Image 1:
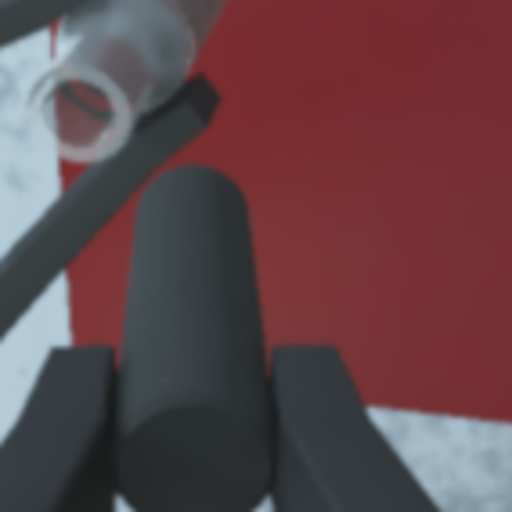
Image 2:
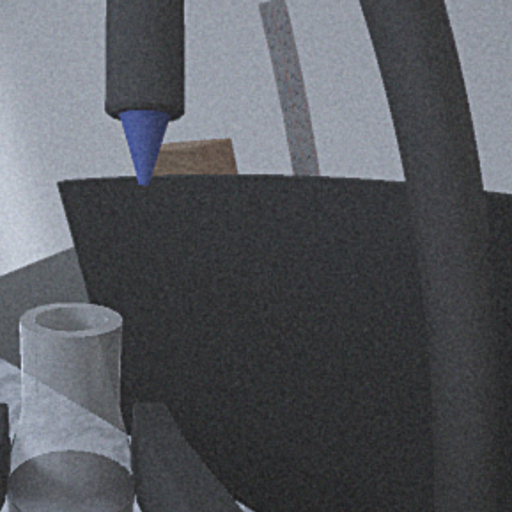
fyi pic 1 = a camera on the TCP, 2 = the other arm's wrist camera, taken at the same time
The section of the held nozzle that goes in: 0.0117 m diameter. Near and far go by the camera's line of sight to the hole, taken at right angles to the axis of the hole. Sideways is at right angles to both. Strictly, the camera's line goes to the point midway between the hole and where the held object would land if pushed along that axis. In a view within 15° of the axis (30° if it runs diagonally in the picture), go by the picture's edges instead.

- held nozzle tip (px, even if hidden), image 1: (192, 181)
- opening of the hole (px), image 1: (78, 114)
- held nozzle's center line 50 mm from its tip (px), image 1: (192, 305)
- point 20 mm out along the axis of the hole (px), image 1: (48, 157)
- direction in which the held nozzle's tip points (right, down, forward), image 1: [0.01, -0.52, 0.85]
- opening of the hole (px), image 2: (70, 318)
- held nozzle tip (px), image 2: (143, 184)
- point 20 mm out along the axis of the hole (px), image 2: (70, 221)
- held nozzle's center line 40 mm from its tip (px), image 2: (145, 23)
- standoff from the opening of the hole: 25 mm
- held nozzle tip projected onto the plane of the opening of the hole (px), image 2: (140, 288)
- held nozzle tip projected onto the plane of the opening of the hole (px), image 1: (217, 123)
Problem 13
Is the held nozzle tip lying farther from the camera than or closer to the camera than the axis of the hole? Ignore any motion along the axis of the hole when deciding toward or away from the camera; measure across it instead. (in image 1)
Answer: closer
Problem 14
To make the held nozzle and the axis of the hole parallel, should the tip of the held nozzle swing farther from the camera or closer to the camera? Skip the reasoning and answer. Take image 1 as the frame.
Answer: closer
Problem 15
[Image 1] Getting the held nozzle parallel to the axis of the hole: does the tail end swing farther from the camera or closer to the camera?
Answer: farther
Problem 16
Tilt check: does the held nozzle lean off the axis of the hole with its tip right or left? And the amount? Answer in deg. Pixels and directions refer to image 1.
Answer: left, 6°
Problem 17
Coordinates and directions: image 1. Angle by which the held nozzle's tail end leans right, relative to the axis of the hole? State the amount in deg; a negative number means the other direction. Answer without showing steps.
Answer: 6
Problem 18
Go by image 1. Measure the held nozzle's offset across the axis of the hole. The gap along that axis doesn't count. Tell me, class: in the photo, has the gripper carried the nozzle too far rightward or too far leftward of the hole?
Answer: It has carried it too far rightward.
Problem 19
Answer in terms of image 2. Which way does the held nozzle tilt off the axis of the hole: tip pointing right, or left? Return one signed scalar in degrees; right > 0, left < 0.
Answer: 0
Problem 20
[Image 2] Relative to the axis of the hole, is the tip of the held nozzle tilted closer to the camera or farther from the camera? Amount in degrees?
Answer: closer, 13°
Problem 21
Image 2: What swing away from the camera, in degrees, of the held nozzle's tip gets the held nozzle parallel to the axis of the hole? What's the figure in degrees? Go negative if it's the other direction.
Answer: 13
